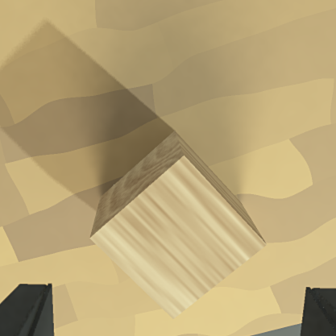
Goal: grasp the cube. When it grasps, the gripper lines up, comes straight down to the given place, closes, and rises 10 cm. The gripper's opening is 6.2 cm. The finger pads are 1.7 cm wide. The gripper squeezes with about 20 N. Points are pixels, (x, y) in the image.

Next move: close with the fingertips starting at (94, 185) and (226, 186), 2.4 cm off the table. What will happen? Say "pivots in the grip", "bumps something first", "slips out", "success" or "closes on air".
bumps something first
